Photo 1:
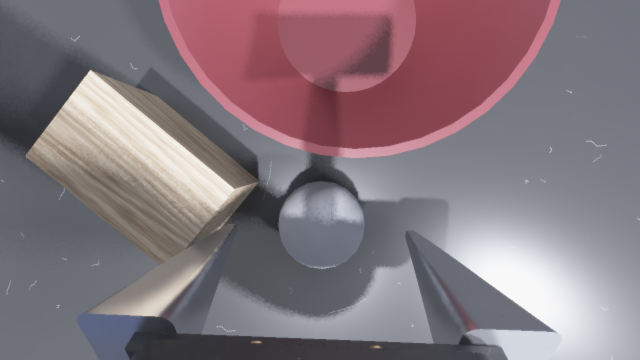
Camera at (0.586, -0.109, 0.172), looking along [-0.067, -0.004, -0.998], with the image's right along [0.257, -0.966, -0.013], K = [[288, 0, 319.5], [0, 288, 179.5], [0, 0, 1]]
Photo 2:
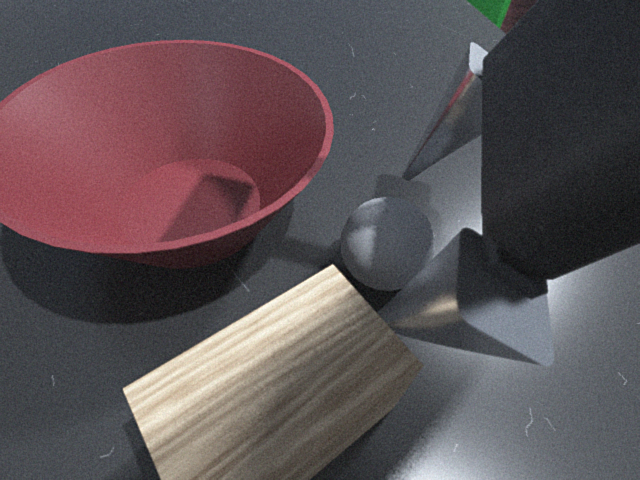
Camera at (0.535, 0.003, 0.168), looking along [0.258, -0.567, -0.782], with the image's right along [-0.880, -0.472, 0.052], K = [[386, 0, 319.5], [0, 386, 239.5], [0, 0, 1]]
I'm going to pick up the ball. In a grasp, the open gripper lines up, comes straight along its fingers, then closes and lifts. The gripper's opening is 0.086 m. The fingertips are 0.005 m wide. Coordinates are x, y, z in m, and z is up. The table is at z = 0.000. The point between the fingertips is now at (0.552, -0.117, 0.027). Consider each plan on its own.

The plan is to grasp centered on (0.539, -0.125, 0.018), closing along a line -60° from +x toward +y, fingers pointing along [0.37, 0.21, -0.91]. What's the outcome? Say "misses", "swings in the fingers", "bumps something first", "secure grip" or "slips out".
slips out

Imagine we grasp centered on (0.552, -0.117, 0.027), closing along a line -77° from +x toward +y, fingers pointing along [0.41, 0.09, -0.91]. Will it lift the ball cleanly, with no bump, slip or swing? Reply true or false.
true

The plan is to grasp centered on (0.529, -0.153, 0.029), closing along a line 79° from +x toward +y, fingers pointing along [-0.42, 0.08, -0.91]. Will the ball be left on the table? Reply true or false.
true

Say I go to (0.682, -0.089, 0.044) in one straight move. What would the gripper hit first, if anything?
The block

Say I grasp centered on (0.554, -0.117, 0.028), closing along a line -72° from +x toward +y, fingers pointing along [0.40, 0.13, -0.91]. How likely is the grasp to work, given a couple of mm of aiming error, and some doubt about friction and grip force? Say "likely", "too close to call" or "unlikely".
likely
